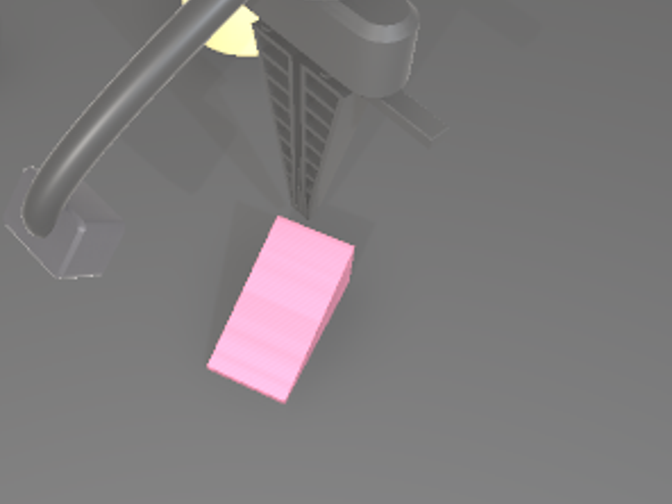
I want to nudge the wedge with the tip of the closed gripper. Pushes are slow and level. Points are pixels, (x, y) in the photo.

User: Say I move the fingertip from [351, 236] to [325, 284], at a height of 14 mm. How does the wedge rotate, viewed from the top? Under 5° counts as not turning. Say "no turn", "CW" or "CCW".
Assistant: CW
